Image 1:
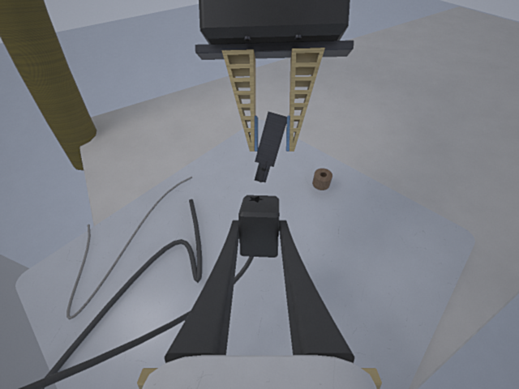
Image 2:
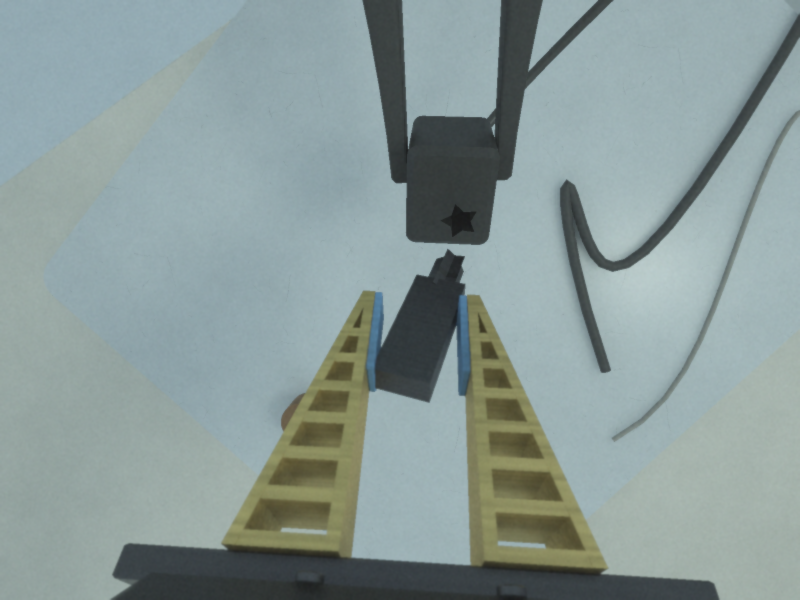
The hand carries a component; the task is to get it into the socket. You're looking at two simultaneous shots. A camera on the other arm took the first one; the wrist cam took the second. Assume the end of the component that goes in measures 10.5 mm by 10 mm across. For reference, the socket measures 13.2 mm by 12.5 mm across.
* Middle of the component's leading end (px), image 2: (452, 261)
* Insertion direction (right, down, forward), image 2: [0.08, -0.60, 0.80]
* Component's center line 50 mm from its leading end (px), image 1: (276, 120)

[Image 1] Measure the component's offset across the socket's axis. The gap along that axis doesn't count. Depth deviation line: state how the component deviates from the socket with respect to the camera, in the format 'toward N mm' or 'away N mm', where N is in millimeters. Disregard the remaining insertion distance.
away 9 mm
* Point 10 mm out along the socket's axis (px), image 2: (460, 234)

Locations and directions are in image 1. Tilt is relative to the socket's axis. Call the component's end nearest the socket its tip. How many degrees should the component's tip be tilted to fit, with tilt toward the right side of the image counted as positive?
15°

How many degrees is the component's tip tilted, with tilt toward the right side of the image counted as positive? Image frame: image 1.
-15°

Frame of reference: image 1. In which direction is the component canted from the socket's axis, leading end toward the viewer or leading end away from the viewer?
Toward
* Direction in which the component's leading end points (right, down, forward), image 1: [-0.26, 0.92, 0.29]
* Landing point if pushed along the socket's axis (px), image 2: (451, 242)
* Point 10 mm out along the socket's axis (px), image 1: (255, 187)
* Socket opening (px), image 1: (255, 199)

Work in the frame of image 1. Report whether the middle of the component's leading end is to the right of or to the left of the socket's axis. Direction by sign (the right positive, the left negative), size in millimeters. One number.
3

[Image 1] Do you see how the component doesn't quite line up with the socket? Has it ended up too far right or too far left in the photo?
It's ended up too far right.
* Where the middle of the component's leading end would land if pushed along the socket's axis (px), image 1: (259, 194)
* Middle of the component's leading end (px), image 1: (259, 181)
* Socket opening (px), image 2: (459, 221)
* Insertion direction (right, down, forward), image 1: [0.00, 0.92, 0.40]
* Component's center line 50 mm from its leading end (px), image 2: (406, 372)

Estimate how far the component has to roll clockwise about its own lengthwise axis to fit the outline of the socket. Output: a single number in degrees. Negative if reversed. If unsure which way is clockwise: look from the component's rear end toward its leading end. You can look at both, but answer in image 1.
1

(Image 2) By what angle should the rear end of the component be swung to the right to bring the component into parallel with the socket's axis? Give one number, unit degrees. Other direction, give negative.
15

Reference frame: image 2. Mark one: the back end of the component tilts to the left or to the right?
left
